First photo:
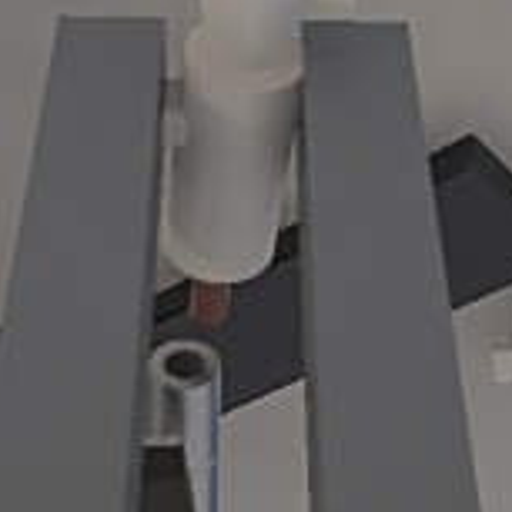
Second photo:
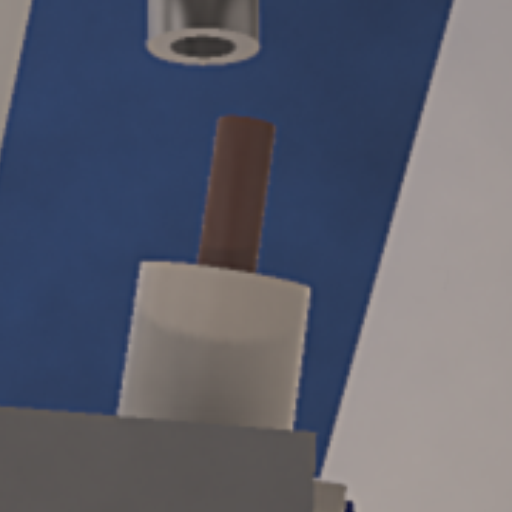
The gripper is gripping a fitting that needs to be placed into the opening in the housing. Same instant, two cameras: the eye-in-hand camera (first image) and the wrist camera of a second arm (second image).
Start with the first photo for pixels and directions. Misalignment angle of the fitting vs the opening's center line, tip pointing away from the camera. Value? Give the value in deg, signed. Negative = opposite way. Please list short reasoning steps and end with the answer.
If it were straight, the fitting would be seen about 50° from end-on
It's seen about 42° from end-on
Its tail end leans 50 - 42 = 8° toward the camera, so its tip points away from the camera
Answer: +8

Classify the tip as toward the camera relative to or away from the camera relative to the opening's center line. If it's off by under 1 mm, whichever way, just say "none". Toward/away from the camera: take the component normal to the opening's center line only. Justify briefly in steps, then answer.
The first photo: tip at (207, 312), opening at (184, 364)
The second photo: tip at (247, 122), opening at (203, 47)
Let g be the gap along the axis, d the offset away from the first photo's camera, and s the offset to the right in the first photo
s ≈ 2.3 mm
In the first photo it looks 5.0 mm out along the axis: 0.74 g + 0.67 d - 0.01 s = 5.0
In the second photo it looks 2.8 mm across the axis (right is positive): 1.0 d - 0.03 s = 2.8
Solving: g = 4.2 mm, d = 2.9 mm
Answer: away

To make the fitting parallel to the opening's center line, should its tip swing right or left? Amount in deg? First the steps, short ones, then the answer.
Tip at (207, 312)
30 mm back along its center line: (242, 77)
If it were straight, that would be at (209, 50)
The difference has a component of 32.2 px right
At about 11.53 px/mm, that's 32.2 / 11.53 = 2.8 mm
Its tail end leans asin(2.8 / 30) = 5° that way, so its tip points left
Answer: 5° right
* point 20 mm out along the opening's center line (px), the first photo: (183, 199)
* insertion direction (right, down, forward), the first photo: [-0.01, 0.85, 0.53]
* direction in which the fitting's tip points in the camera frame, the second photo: [0.15, -0.96, 0.22]
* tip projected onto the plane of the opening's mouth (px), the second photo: (247, 59)
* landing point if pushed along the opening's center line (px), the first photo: (207, 344)

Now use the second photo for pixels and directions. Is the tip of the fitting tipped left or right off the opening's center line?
right

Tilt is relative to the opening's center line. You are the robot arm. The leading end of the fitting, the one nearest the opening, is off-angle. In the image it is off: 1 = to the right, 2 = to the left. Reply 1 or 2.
1

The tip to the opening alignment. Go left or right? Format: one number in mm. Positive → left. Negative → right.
+2.8

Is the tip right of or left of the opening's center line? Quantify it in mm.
2.8 mm right
